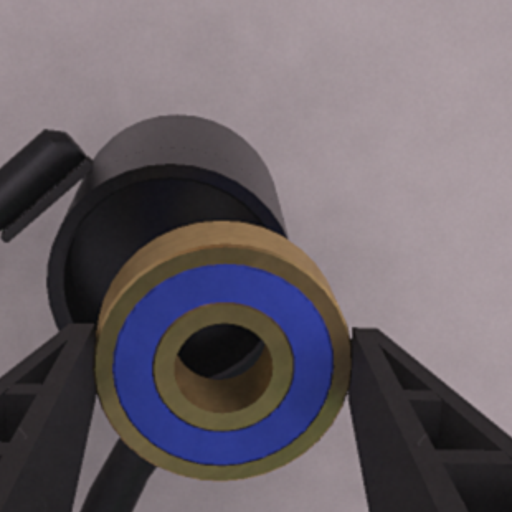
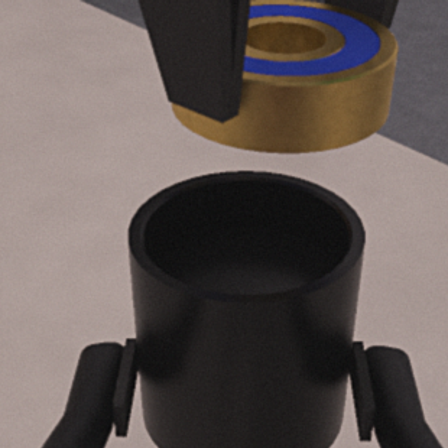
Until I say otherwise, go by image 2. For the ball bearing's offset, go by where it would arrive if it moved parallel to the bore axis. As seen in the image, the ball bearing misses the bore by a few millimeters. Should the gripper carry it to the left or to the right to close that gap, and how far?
To the left, 4.1 mm
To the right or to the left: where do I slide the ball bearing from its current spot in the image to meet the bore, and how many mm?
To the left, 4.1 mm
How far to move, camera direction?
4.7 mm toward the camera.
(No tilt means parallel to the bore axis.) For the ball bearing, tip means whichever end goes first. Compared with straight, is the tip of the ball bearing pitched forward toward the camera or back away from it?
The tip is pitched forward toward the camera.
